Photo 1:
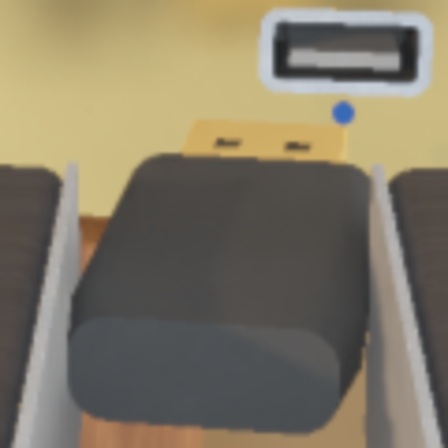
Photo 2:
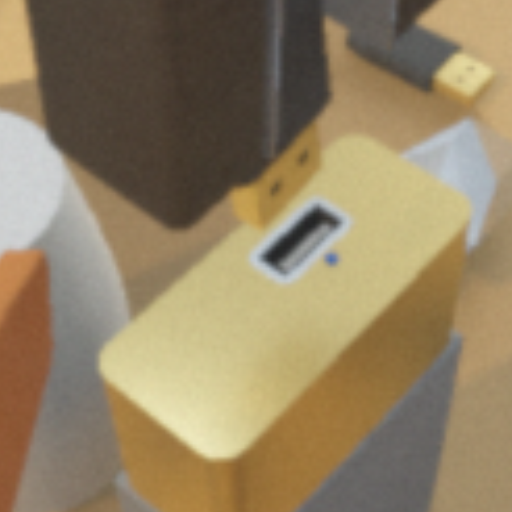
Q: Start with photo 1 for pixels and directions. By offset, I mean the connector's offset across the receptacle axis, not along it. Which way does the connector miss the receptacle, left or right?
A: left
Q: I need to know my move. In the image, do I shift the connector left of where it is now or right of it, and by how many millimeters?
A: Right of it, 7.4 mm
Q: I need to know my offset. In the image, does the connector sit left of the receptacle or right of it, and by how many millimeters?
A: Left of it, 7.4 mm
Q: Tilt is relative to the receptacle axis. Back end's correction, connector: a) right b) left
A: a
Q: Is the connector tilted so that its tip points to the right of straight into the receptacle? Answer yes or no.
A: yes
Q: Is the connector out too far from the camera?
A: Yes
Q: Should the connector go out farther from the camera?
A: No
